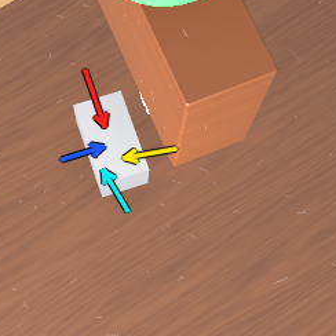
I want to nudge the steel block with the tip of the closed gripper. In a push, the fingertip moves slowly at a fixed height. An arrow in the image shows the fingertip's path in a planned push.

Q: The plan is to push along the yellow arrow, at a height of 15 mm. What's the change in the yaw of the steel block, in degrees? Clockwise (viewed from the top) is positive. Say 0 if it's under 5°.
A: 17

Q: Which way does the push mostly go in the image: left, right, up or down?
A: left

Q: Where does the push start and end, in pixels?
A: From (175, 148) to (124, 157)
